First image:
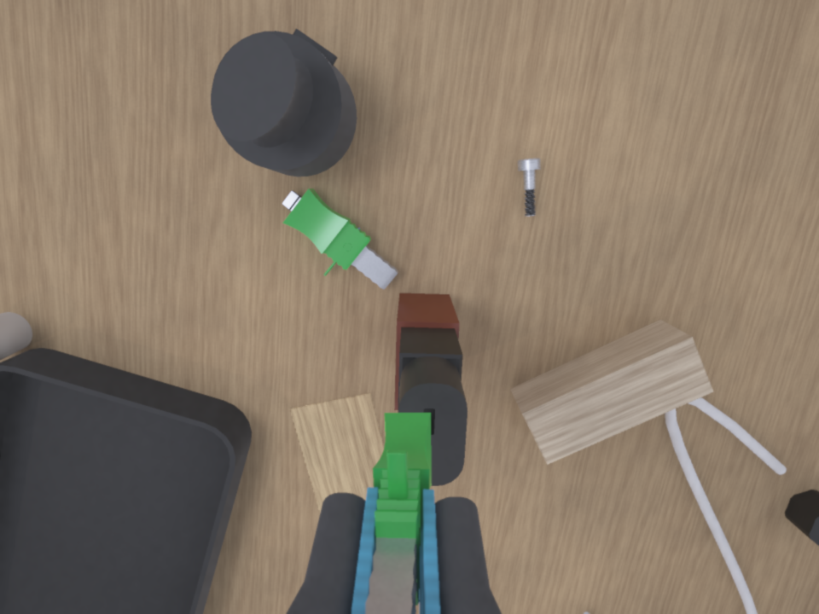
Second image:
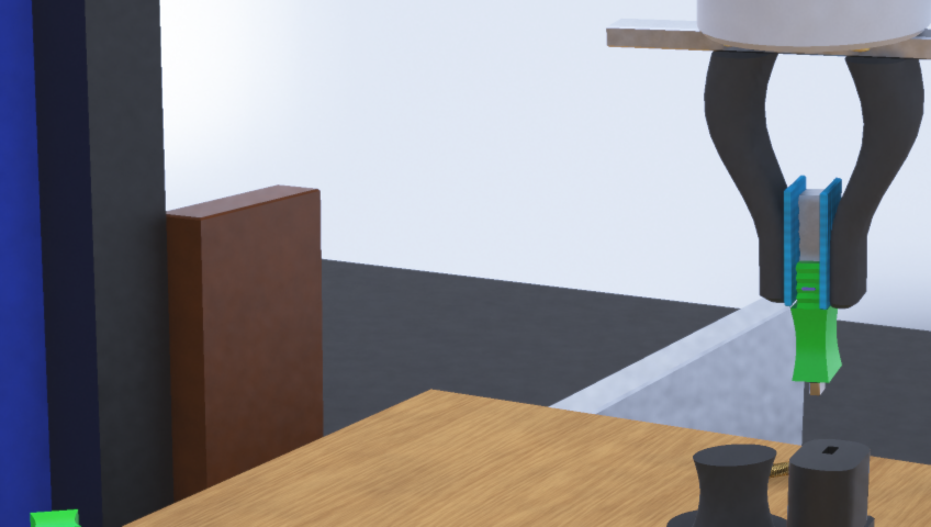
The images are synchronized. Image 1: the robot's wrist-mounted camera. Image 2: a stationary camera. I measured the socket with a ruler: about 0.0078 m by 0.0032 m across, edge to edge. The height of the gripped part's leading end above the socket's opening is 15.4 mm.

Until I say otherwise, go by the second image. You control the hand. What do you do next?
Swing the gripped part's rear end 3° to the right, pivoting on its tip. Roll it 3° clockwise, as seen from its rear end. Move the gripped part 4.2 mm to the right and 5.0 mm toward the viewer. Then push it straight in.
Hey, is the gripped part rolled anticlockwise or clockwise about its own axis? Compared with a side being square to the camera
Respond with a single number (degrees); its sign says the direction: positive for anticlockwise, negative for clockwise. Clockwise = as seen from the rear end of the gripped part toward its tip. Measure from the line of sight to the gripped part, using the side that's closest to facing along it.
-12
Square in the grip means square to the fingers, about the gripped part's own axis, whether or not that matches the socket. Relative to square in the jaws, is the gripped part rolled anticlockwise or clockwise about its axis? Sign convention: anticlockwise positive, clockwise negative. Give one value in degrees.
3
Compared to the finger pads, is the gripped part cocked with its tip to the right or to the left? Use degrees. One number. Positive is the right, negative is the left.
3
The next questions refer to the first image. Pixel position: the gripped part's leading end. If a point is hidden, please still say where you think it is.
(409, 436)
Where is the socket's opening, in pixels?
(428, 421)
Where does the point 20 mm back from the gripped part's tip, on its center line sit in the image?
(404, 489)
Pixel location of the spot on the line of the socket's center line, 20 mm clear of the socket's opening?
(432, 462)
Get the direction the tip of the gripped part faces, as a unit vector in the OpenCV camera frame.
[0.05, -0.28, 0.96]
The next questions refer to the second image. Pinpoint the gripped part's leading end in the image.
(817, 391)
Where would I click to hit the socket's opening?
(830, 450)
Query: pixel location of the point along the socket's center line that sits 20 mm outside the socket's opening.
(833, 381)
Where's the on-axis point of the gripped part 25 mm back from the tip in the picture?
(815, 306)
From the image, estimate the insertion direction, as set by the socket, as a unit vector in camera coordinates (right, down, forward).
[0.00, 0.98, 0.20]
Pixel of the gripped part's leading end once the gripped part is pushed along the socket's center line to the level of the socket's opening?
(815, 444)
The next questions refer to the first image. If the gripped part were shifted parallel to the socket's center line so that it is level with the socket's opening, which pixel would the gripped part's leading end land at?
(409, 408)
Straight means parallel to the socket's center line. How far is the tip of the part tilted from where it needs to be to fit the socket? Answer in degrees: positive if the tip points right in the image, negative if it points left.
+3°
